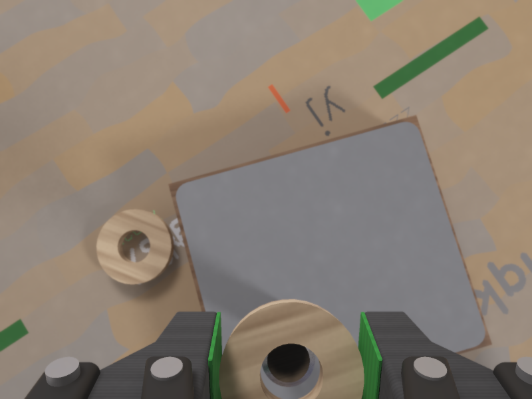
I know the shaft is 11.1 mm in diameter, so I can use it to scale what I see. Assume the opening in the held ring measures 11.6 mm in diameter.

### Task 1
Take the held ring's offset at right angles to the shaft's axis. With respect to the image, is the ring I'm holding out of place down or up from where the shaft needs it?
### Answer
down
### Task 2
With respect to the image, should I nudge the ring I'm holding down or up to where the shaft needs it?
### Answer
up
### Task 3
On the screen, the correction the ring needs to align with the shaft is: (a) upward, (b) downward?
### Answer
(a) upward
